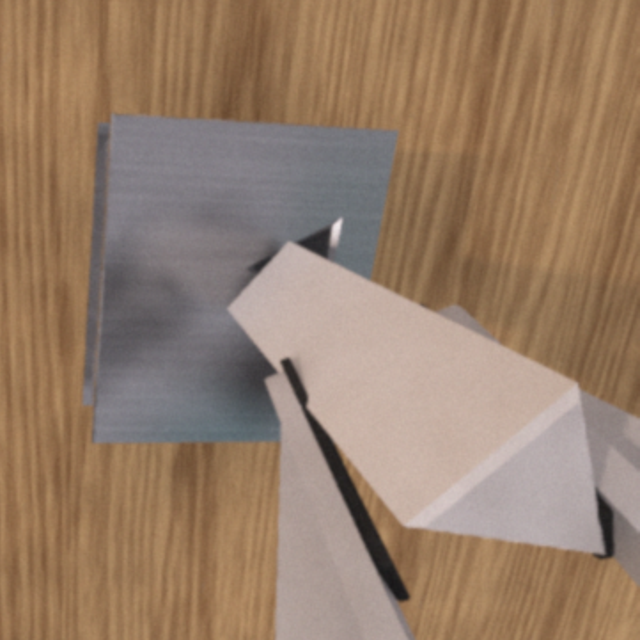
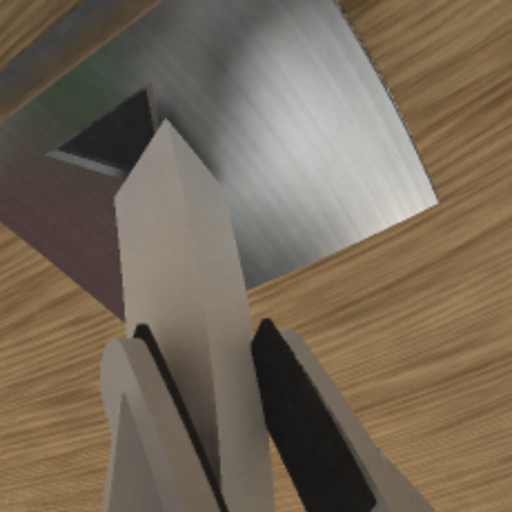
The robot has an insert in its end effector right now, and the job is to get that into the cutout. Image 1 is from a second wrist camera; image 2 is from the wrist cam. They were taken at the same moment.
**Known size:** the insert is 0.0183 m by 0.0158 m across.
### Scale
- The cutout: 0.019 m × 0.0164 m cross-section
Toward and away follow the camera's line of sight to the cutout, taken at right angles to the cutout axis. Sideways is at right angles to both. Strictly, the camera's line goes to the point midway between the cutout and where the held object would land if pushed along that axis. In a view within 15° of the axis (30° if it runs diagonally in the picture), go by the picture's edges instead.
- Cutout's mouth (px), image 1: (304, 270)
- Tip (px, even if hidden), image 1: (274, 289)
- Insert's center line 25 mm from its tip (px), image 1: (331, 334)
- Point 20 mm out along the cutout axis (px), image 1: (368, 293)
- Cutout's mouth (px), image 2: (121, 146)
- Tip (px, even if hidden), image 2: (167, 166)
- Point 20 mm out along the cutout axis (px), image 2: (117, 240)
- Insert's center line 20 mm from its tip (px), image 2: (186, 270)
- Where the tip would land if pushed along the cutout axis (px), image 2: (166, 160)
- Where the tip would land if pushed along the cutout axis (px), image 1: (271, 288)
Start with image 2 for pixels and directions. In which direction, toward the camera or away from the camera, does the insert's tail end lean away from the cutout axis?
Away
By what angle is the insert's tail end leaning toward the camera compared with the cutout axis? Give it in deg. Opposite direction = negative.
-4
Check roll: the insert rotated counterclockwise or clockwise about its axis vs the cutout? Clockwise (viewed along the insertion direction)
Counterclockwise
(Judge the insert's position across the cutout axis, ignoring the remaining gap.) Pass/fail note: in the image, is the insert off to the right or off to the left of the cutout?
Off to the right
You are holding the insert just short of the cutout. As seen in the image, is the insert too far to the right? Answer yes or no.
Yes
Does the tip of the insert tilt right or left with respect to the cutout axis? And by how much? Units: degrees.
7 degrees left
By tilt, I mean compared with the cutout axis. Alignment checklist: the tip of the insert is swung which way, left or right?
left
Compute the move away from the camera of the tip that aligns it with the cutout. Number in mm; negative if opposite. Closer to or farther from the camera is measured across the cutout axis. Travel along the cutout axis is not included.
-2.7
